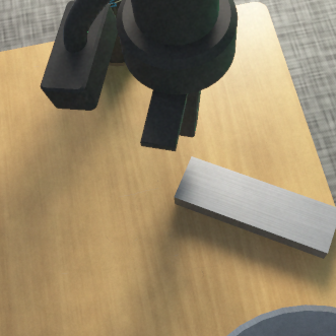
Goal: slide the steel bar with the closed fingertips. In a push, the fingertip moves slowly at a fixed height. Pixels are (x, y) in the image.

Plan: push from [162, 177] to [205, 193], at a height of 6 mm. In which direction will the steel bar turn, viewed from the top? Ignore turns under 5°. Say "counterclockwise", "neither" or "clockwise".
neither
